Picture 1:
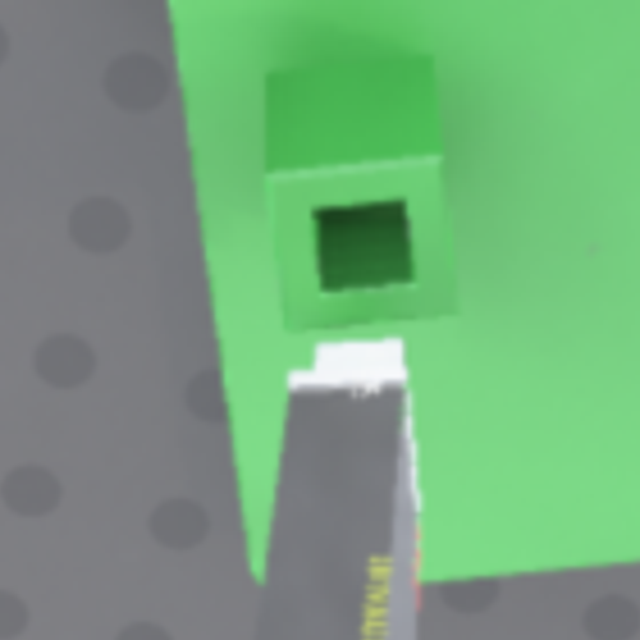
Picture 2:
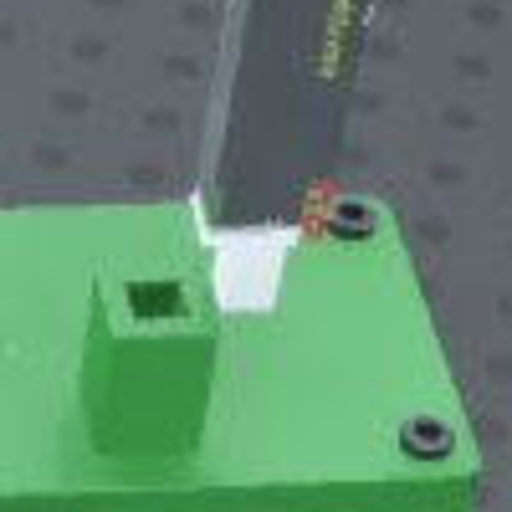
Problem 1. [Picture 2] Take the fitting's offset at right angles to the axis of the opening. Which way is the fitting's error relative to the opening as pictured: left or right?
Right

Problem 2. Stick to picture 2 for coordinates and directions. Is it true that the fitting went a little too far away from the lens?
Yes

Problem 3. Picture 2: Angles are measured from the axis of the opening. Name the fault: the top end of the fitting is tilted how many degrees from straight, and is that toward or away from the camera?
4 degrees toward the camera

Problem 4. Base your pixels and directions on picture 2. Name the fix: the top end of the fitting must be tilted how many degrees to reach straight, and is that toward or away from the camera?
4 degrees away from the camera

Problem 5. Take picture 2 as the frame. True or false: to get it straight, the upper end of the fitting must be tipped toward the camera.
False
